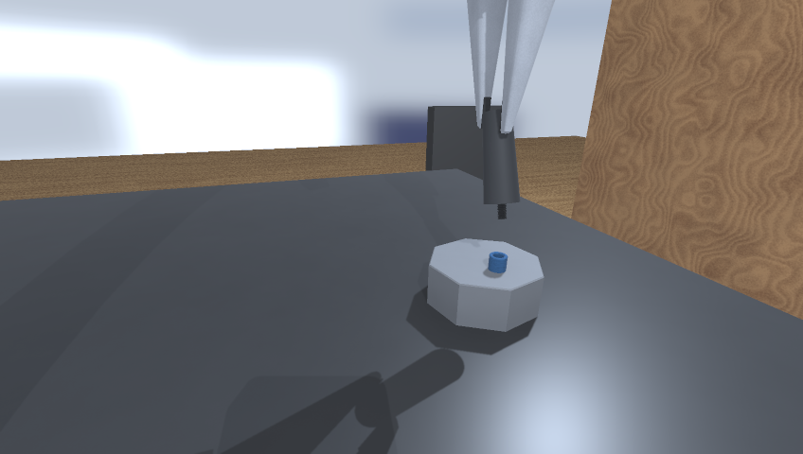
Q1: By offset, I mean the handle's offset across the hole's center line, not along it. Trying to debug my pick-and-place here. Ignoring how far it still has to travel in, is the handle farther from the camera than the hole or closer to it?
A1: Closer
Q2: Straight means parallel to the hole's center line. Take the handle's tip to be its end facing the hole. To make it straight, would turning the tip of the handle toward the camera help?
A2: No
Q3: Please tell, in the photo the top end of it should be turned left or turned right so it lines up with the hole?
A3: right
